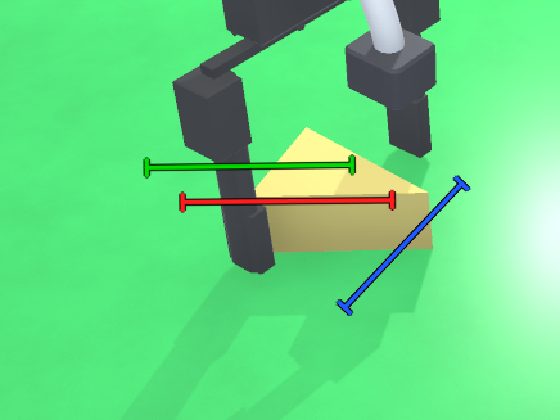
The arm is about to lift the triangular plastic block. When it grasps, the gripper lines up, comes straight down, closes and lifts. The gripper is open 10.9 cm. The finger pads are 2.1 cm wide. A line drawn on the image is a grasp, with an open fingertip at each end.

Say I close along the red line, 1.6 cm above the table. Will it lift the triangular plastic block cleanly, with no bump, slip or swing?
No.
